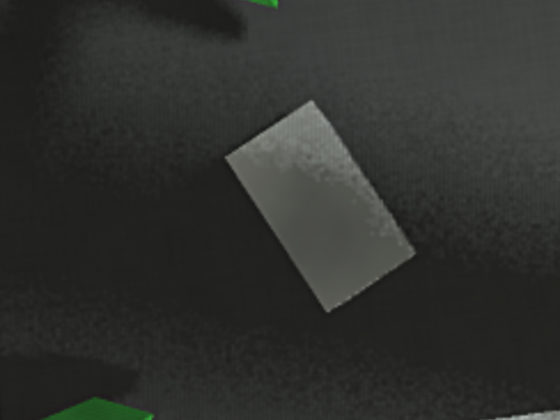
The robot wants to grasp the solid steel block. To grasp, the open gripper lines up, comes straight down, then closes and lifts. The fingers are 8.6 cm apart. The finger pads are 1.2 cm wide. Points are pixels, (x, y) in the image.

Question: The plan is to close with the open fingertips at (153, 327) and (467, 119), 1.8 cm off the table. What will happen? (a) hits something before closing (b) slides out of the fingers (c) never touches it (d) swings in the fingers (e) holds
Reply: e
